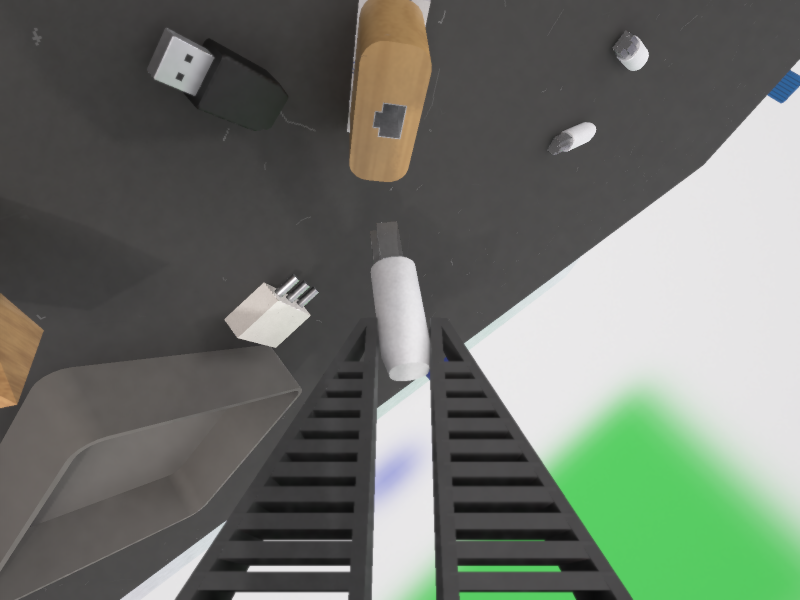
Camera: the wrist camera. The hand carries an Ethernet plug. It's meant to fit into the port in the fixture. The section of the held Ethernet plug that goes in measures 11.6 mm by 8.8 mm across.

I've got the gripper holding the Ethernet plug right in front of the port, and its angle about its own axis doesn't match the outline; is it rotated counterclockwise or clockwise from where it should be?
It's rotated 10° counterclockwise from where it should be.
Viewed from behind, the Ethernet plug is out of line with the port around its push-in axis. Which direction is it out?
Counterclockwise
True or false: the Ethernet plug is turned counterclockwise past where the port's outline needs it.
True
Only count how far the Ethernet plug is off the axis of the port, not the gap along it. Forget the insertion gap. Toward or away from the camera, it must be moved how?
Toward the camera
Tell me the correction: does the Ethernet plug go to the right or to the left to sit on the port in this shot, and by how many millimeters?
To the right, 3.8 millimeters
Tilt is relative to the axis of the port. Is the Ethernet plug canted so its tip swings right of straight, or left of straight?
Left
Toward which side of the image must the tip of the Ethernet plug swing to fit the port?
Right
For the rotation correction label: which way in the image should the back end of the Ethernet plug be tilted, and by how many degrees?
Left, 5°
